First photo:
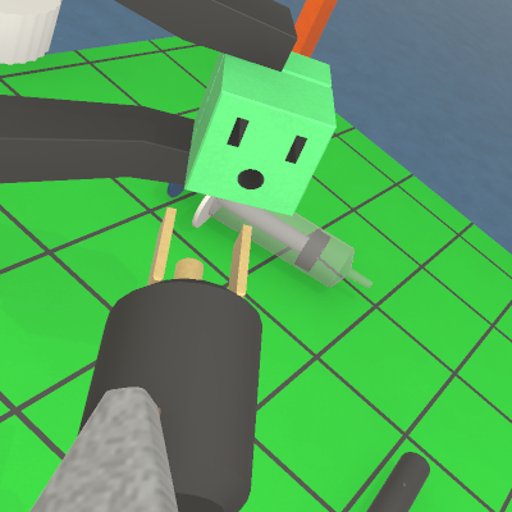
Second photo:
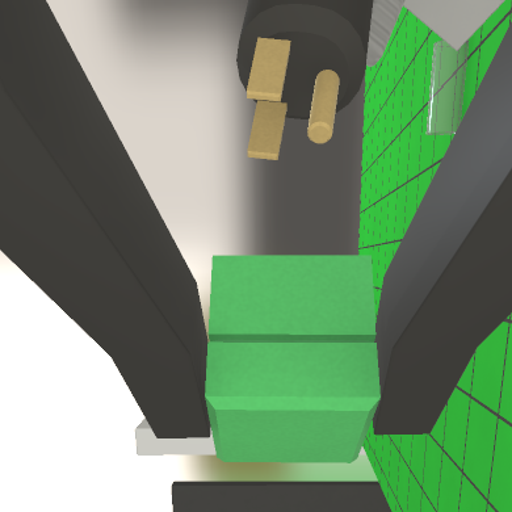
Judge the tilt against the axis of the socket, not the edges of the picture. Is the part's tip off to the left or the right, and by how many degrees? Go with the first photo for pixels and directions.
The right, 2°
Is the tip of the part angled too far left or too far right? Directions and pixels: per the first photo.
Too far right
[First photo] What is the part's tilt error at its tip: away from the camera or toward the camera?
The tip is off by 7° toward the camera.
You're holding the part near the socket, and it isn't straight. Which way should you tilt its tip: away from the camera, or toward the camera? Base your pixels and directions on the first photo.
away
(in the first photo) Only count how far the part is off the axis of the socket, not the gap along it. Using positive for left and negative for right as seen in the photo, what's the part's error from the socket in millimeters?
+10 mm
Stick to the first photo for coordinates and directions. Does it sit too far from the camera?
No.
